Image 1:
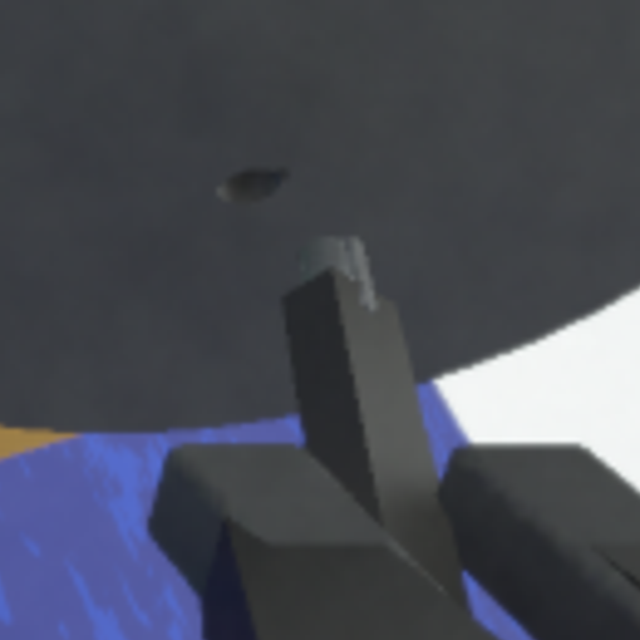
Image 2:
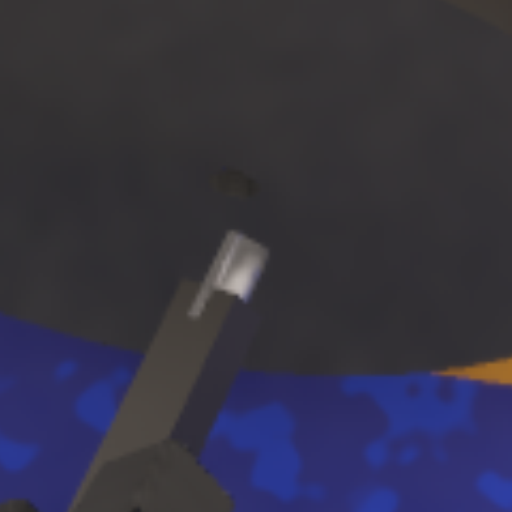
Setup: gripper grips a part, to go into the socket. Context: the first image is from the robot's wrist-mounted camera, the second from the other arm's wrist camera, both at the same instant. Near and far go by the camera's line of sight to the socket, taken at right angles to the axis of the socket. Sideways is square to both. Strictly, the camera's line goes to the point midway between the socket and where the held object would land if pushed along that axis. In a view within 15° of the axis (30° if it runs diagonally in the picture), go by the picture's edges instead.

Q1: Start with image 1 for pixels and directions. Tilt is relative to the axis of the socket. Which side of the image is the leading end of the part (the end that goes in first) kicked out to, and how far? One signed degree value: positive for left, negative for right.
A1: -9°
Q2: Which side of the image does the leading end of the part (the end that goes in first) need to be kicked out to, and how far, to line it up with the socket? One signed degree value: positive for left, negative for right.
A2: 9°
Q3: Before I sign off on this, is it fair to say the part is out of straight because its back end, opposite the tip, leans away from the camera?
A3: No
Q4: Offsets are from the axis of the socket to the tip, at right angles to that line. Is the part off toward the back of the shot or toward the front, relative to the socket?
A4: Toward the back
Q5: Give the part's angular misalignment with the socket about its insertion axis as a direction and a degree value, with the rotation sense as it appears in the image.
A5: anticlockwise 25 deg
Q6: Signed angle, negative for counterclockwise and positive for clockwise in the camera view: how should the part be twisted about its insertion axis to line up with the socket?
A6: 25°
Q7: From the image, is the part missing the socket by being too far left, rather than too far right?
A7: No
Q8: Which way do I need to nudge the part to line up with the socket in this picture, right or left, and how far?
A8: Left, 3.0 mm
